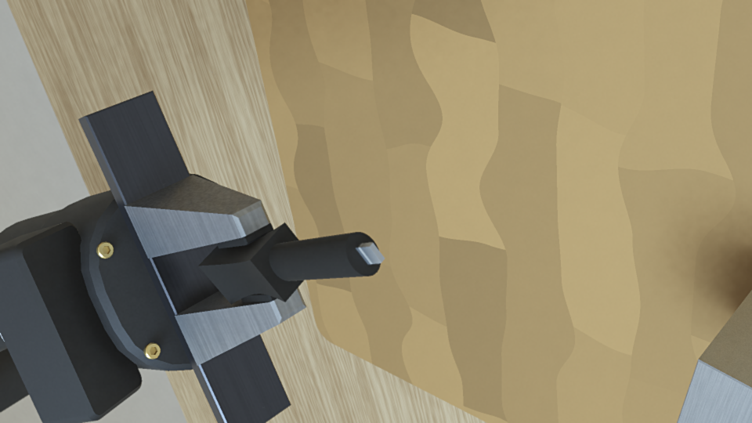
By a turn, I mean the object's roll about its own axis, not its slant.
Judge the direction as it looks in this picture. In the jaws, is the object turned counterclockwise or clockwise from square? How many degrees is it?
17° counterclockwise
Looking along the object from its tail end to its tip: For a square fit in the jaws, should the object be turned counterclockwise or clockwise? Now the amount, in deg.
17° counterclockwise
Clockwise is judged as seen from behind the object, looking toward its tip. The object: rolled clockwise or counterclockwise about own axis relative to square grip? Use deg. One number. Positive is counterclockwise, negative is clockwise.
-17
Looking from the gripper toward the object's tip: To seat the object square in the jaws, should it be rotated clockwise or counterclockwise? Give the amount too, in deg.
17° counterclockwise
